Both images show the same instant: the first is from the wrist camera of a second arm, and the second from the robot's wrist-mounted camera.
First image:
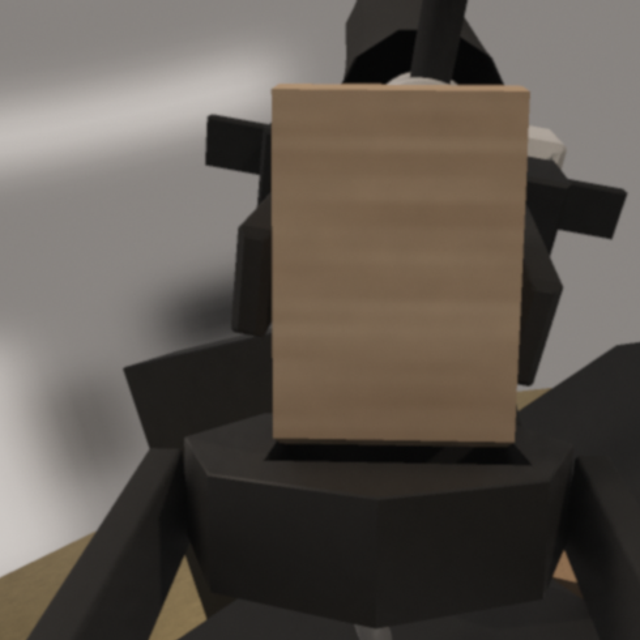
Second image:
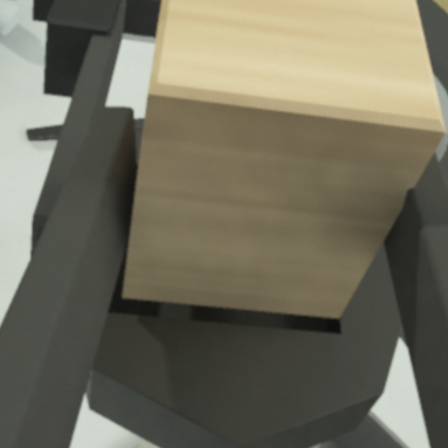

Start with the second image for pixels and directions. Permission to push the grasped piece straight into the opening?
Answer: Yes. It's lined up and straight, so guide it straight in.
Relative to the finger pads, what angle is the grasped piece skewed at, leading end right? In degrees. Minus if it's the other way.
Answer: -10
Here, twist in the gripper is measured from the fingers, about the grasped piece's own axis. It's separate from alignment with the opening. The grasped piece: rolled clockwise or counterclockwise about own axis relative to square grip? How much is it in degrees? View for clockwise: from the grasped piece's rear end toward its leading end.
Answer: 1 degree counterclockwise
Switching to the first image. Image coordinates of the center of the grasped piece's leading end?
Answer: [391, 429]
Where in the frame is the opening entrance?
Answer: [395, 441]
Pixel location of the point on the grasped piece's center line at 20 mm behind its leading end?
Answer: [394, 300]
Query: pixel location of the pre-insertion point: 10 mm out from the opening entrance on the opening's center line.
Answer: [396, 378]
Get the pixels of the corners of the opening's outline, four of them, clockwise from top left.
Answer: [289, 422], [498, 425], [533, 465], [263, 460]
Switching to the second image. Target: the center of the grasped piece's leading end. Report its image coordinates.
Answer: [234, 239]
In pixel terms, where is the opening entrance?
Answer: [228, 243]
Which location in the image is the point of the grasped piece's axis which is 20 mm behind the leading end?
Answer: [255, 168]
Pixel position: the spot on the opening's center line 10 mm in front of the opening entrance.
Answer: [238, 210]
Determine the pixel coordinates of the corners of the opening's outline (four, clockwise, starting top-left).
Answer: [129, 163], [330, 186], [341, 334], [105, 312]
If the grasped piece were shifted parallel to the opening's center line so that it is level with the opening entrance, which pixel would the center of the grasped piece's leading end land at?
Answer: [232, 245]
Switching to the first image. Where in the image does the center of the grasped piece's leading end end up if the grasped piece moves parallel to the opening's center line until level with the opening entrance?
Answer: [391, 440]
